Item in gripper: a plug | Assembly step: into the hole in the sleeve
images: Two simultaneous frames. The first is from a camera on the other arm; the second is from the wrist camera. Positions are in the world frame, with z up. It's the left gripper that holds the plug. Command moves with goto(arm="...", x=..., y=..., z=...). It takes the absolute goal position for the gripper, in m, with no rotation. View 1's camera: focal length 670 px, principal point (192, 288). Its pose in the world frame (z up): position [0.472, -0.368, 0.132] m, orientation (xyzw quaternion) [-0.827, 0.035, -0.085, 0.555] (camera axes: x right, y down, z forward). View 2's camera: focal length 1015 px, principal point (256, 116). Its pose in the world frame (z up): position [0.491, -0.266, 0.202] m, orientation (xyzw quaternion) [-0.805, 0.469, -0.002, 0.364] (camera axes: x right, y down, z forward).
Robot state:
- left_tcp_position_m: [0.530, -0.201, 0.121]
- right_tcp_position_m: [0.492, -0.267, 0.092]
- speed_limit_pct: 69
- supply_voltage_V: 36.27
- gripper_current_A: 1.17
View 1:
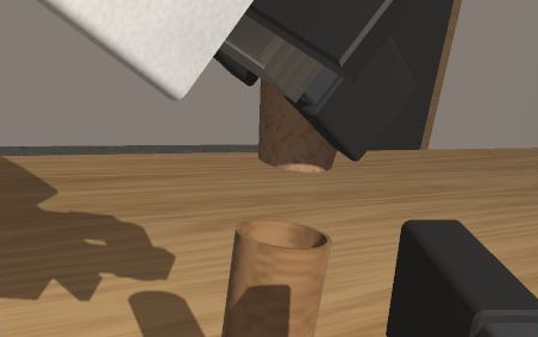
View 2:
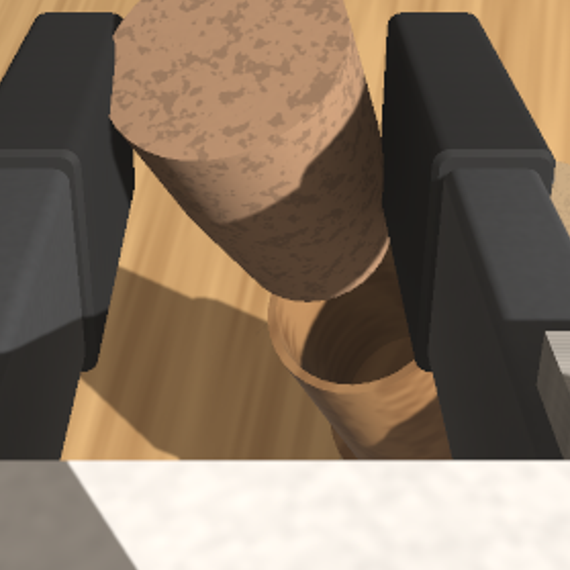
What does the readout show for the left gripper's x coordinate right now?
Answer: 0.530 m
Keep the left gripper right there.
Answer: goto(arm="left", x=0.530, y=-0.201, z=0.121)
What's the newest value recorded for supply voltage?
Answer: 36.27 V
